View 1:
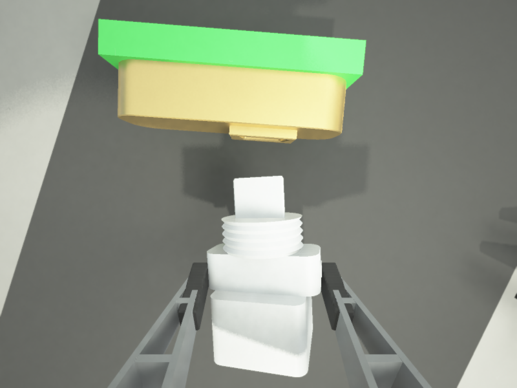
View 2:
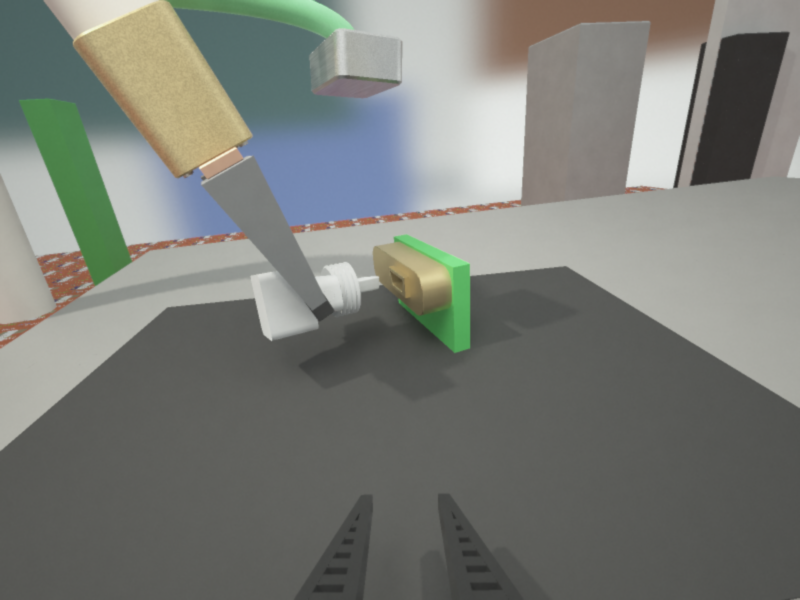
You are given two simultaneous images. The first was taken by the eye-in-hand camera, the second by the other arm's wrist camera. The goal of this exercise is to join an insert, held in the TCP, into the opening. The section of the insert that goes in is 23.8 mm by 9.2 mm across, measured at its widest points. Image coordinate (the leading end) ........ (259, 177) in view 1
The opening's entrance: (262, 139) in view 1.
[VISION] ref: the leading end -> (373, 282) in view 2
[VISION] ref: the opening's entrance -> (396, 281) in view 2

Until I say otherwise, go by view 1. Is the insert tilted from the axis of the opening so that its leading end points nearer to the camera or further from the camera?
Further
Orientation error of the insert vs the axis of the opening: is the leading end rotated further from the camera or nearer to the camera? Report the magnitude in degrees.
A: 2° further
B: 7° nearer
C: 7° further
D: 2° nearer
A
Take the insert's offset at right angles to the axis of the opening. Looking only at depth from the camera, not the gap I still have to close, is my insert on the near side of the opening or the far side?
It's on the near side.
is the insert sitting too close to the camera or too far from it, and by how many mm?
too close to the camera, 3.3 mm
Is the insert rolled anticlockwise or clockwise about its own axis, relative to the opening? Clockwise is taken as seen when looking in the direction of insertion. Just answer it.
Anticlockwise
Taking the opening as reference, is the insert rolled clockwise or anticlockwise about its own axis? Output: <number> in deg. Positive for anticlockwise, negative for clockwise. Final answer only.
17
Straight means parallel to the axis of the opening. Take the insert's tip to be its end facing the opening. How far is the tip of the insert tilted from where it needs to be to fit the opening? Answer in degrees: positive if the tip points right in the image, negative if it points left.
-7°
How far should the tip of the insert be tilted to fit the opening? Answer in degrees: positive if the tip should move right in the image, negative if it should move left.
+7°
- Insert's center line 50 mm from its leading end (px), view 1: (264, 280)
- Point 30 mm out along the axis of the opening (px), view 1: (258, 201)
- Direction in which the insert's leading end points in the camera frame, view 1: [-0.05, -1.00, -0.05]
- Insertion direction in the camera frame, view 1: [0.07, -0.99, -0.09]
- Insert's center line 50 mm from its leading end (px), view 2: (306, 296)
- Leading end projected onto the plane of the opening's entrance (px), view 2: (396, 277)
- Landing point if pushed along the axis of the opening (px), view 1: (262, 138)
